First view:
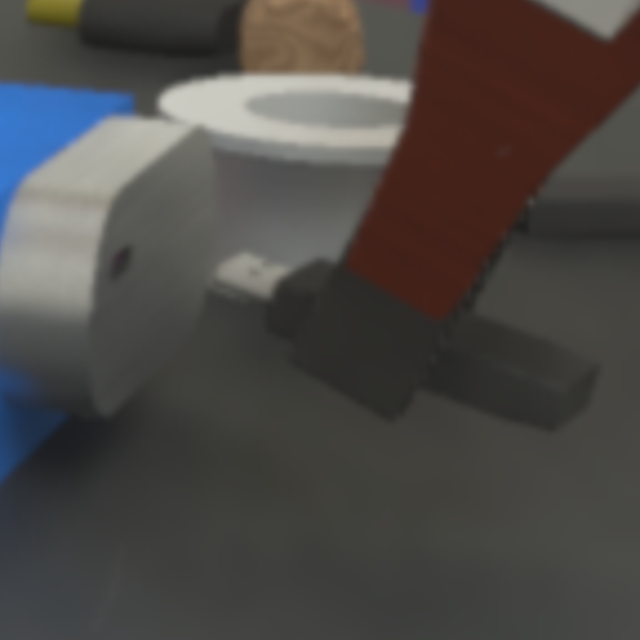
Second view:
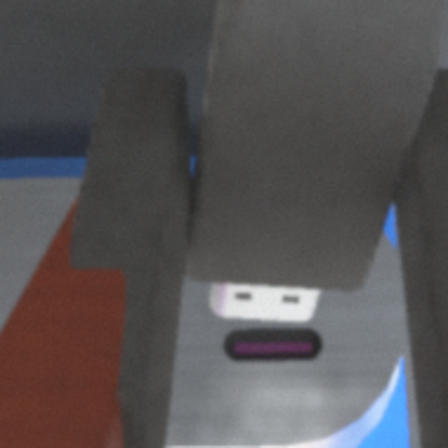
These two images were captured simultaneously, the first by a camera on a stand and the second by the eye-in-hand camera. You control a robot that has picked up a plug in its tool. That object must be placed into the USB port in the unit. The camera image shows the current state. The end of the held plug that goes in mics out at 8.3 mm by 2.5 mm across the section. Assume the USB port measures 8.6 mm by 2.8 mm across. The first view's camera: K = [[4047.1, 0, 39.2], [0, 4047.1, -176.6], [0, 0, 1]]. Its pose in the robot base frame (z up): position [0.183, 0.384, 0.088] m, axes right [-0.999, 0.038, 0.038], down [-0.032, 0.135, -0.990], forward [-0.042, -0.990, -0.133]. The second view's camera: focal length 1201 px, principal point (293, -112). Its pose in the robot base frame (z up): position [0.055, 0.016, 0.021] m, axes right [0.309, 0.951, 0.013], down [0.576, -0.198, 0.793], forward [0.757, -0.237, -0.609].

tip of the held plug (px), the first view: (228, 269)
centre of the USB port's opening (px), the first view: (120, 263)
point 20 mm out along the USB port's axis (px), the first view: (312, 283)
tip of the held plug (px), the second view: (261, 306)
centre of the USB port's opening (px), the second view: (273, 344)
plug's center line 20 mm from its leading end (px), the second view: (298, 149)
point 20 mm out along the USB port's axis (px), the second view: (269, 260)
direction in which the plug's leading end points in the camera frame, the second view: [-0.14, 0.76, 0.64]
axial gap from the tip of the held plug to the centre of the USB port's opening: 0.0110 m
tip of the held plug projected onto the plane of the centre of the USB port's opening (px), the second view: (264, 348)
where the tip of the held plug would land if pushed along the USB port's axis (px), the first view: (122, 258)
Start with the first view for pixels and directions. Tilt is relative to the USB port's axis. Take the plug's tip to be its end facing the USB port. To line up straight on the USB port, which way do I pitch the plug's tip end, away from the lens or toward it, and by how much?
Toward the lens, 5°
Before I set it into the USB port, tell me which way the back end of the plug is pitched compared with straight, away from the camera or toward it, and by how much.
Toward the camera by 5°
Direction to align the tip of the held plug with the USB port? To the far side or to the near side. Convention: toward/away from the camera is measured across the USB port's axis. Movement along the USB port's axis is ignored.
near side
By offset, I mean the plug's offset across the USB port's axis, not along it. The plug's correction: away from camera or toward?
Toward the camera.
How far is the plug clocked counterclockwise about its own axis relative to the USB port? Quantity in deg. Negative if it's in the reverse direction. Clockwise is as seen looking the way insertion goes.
-1
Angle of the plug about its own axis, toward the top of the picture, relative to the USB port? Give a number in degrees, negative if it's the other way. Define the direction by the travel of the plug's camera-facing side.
1
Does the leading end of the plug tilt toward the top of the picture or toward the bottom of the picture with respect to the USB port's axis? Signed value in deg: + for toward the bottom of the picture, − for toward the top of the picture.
-14
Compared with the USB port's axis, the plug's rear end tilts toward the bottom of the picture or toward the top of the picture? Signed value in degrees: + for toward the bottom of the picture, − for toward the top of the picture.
14
